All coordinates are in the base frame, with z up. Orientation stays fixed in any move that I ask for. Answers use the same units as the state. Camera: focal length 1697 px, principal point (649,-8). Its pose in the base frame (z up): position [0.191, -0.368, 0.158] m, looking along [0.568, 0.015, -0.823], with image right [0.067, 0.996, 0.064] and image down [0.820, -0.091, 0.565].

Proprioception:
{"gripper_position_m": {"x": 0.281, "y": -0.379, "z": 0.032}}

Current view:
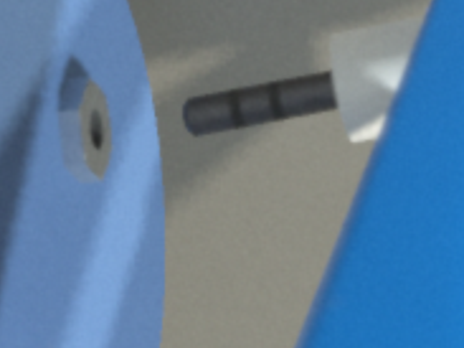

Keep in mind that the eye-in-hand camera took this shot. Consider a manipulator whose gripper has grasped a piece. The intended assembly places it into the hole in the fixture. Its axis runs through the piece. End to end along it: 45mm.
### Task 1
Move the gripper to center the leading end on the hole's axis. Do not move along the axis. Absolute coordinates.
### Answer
{"x": 0.285, "y": -0.379, "z": 0.027}
